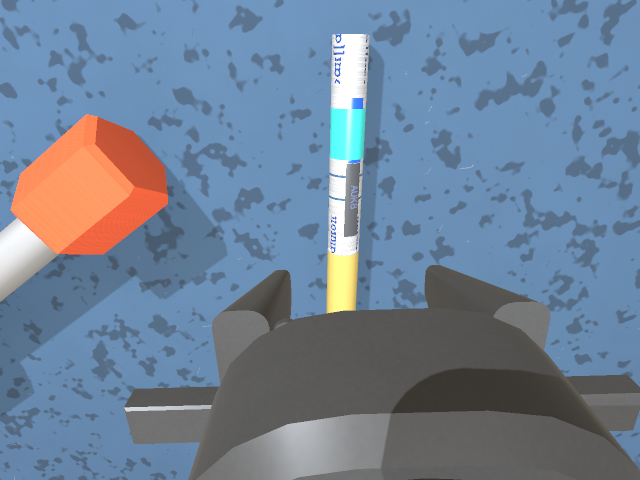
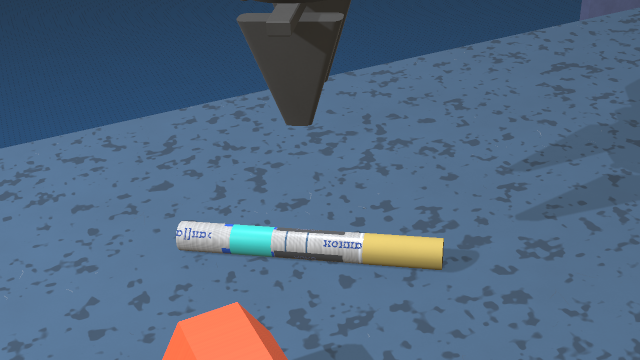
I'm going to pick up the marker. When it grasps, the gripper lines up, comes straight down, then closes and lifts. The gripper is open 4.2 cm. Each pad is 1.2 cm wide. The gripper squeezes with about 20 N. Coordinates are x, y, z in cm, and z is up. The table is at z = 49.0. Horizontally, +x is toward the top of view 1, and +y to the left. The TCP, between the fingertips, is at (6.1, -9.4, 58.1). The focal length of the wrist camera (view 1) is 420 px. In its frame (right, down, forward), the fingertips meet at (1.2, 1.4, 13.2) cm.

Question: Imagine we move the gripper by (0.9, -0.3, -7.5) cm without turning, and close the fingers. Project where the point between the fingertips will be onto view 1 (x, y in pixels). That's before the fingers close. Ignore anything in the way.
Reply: (350, 191)

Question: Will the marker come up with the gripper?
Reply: No

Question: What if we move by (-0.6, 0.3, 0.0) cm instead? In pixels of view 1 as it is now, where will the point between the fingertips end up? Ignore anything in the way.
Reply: (347, 300)

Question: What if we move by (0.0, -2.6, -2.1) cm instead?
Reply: (424, 255)

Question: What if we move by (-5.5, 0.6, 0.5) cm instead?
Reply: (336, 428)

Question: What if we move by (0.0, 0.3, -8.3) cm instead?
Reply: (338, 203)
